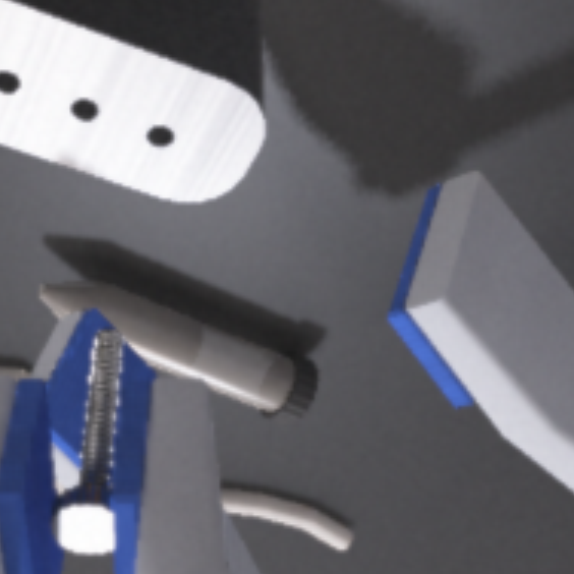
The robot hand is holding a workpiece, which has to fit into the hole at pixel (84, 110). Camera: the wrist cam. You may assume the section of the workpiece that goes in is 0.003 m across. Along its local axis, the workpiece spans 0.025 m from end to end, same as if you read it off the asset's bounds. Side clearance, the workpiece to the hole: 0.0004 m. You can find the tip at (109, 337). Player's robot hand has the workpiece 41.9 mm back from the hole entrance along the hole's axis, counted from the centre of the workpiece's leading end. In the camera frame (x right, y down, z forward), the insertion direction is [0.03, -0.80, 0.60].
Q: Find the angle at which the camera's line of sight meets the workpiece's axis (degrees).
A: 45.5
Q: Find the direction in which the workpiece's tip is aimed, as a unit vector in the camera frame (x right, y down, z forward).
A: [0.04, -0.76, 0.65]
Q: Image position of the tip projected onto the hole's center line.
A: (55, 361)
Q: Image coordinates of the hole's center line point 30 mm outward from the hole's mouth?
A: (64, 281)
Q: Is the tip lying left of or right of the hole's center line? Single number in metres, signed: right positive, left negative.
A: 0.0054
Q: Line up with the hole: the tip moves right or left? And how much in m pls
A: 0.0054 m left
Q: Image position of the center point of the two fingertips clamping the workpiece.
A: (92, 470)
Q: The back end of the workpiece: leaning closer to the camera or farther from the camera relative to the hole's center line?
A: Closer
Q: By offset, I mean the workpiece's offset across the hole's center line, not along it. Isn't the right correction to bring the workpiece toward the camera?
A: No
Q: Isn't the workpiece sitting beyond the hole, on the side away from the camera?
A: No
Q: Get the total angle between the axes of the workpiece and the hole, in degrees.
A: 3.6
